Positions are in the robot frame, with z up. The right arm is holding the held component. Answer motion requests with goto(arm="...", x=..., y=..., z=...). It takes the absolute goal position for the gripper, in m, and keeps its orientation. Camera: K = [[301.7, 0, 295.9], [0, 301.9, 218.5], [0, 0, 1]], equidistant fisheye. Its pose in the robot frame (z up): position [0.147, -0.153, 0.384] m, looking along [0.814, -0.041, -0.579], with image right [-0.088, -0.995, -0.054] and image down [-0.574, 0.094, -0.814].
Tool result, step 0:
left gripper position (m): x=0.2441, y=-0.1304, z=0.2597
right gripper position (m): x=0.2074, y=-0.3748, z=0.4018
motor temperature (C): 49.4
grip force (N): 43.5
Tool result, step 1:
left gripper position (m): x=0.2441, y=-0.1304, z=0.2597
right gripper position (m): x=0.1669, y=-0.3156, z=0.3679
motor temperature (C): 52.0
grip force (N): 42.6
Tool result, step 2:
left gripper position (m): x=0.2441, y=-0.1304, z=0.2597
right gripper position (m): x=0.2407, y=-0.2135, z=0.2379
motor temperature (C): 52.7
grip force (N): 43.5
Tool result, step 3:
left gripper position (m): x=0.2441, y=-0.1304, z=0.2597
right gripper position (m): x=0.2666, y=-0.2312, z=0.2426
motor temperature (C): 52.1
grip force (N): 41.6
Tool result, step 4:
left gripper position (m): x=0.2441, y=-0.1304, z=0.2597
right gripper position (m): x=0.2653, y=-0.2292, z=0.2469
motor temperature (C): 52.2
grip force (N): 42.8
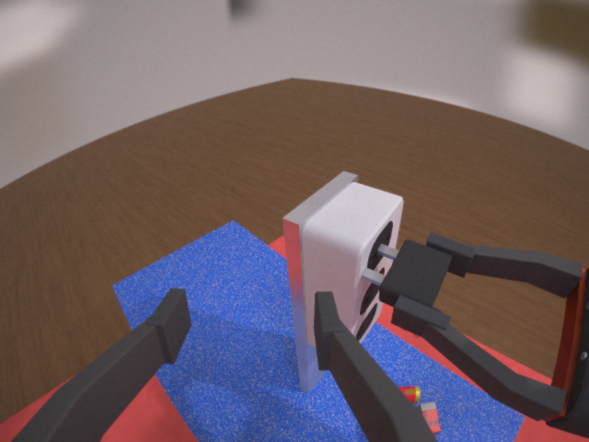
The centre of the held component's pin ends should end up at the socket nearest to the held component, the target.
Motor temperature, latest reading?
52.2 C

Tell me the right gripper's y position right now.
-0.2292 m

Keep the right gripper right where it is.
goto(arm="right", x=0.2653, y=-0.2292, z=0.2469)
